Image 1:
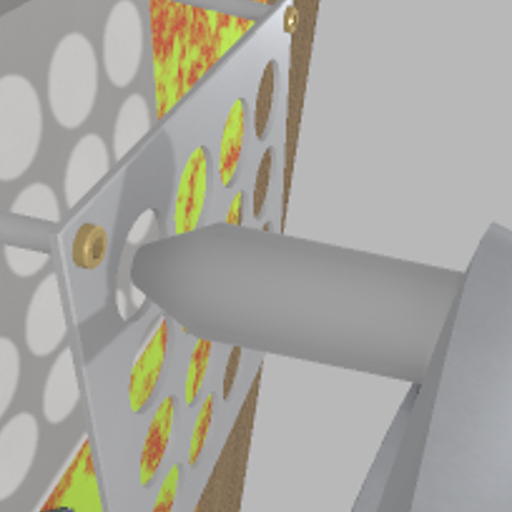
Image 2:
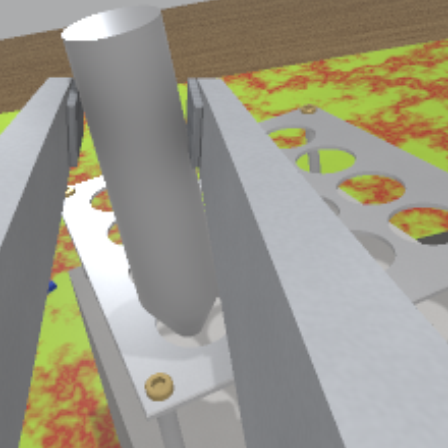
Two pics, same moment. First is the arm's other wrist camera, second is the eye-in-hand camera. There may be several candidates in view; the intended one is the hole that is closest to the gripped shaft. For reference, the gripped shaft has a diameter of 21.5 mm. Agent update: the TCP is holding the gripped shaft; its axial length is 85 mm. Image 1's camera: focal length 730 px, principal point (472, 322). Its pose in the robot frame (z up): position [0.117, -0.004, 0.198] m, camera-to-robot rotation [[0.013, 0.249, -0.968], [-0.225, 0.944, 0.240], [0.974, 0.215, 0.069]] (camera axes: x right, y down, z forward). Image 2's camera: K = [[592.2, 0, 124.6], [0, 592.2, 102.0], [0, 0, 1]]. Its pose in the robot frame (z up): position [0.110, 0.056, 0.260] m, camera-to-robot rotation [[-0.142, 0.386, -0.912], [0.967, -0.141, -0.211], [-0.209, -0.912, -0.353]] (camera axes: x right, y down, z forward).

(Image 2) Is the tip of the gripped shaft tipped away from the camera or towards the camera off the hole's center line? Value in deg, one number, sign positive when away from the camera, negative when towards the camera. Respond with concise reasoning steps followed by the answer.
If it were straight, the gripped shaft would be seen about 48° from end-on
It's seen about 46° from end-on
Its back end leans 48 - 46 = 2° towards the camera, so its tip points away from the camera
Final answer: 2
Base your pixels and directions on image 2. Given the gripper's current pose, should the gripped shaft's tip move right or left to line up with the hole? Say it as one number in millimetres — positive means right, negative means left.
2.1
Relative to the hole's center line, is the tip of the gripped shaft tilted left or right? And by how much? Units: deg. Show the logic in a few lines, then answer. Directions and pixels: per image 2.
Tip at (188, 325)
50 mm back along its center line: (147, 163)
If it were straight, that would be at (152, 159)
The difference has a component of 5.7 px left
At about 4.28 px/mm, that's 5.7 / 4.28 = 1.3 mm
Its back end leans asin(1.3 / 50) = 1° that way, so its tip points right
Final answer: 1 deg right
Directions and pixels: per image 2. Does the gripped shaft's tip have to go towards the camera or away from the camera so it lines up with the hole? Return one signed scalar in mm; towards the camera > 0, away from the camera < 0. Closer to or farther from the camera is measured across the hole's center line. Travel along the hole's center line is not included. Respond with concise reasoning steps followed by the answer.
Image 2: tip at (188, 325), hole at (194, 316)
Image 1: tip at (141, 265), hole at (143, 265)
Let g be the gap along the axis, d the offset away from image 2's camera, and s the offset to the right in image 2
s ≈ -2.1 mm
In image 2 it looks -1.9 mm out along the axis: 0.75 g + 0.66 d + 0.01 s = -1.9
In image 1 it looks -0.4 mm out along the axis: 0.94 g + 0.32 d + 0.16 s = -0.4
Solving: g = 1.5 mm, d = -4.5 mm
Final answer: -4.5
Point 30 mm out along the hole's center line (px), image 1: (303, 300)
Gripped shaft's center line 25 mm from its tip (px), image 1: (278, 294)
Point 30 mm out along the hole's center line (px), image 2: (175, 224)
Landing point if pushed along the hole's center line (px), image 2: (189, 329)
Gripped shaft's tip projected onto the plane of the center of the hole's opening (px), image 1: (133, 264)
